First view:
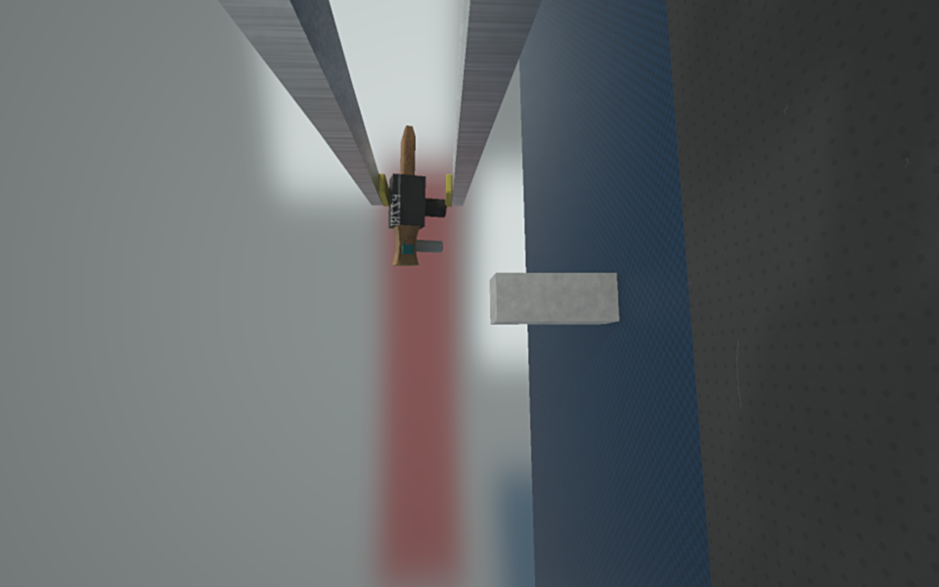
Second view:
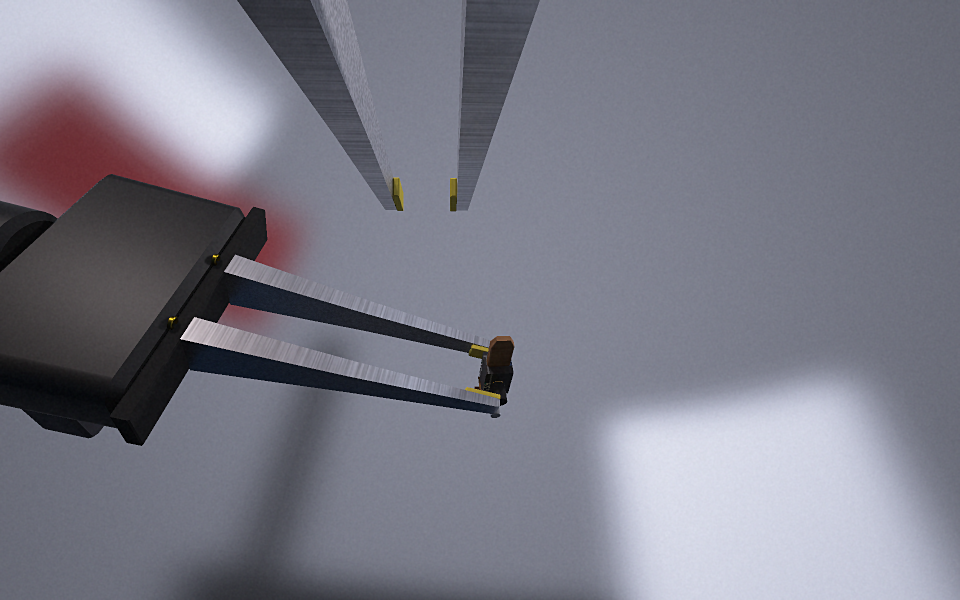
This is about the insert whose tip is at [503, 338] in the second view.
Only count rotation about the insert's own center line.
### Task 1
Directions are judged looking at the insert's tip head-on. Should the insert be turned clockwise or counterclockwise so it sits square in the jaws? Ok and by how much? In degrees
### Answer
Clockwise, 12 deg

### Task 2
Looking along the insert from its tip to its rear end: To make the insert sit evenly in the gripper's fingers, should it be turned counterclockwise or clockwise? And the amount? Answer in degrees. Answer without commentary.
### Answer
Clockwise, 12 deg

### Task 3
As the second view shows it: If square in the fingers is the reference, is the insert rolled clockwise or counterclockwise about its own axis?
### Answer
Counterclockwise

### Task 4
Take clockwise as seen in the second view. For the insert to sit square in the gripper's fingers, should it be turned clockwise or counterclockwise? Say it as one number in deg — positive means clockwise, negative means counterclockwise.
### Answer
12
